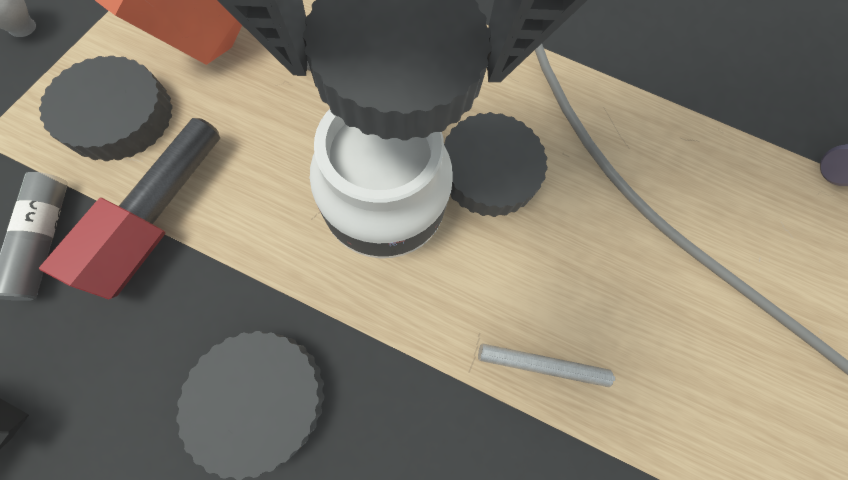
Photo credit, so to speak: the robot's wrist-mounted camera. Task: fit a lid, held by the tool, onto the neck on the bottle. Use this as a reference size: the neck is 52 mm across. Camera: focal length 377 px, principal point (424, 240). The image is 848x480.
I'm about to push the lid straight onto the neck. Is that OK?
No. Move the lid 8 mm left and 11 mm closer to the camera. Then slide it straight on.
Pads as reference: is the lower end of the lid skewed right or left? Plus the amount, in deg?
0°
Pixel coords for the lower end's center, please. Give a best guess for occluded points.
(398, 66)
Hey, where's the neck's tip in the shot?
(379, 141)
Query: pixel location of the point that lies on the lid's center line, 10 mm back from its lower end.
(398, 42)
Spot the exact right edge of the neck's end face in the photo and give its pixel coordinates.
(441, 140)
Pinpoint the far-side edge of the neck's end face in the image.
(378, 89)
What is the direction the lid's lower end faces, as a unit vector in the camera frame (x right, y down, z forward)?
[-0.07, 0.31, 0.95]
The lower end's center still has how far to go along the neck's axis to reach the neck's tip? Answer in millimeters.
29 mm
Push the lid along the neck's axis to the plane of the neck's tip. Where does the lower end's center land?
(398, 118)
